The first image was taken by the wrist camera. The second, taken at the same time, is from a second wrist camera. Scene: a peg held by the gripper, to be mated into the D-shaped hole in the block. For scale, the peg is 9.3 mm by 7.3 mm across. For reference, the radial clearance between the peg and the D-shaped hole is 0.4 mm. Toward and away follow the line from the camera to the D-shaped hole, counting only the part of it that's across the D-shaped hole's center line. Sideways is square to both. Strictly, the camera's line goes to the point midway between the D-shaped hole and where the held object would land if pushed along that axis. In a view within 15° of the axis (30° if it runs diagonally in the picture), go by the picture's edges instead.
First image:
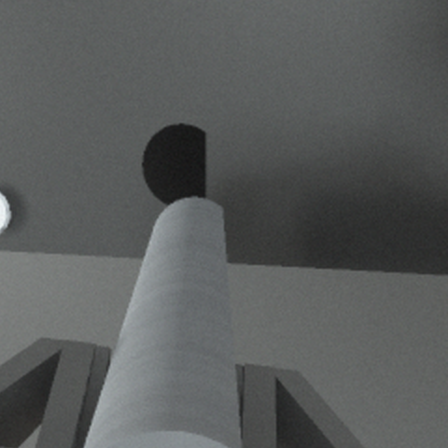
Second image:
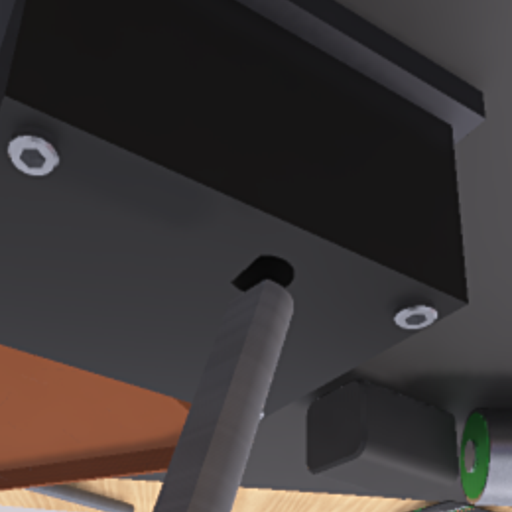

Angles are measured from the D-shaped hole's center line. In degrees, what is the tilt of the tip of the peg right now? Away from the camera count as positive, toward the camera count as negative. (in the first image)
+13.5°
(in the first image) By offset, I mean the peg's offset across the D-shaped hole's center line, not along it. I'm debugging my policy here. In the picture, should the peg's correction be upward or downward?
Upward
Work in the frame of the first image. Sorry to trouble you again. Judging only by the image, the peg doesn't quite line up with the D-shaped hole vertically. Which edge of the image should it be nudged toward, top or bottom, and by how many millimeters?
Top, 8.0 mm
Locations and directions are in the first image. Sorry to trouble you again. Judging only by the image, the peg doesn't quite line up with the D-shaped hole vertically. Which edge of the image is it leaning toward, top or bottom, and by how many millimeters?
Bottom, 8.0 mm
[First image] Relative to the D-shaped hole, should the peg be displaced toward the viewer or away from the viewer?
Away from the viewer
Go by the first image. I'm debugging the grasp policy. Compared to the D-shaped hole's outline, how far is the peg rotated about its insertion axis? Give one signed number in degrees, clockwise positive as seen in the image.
7.8°
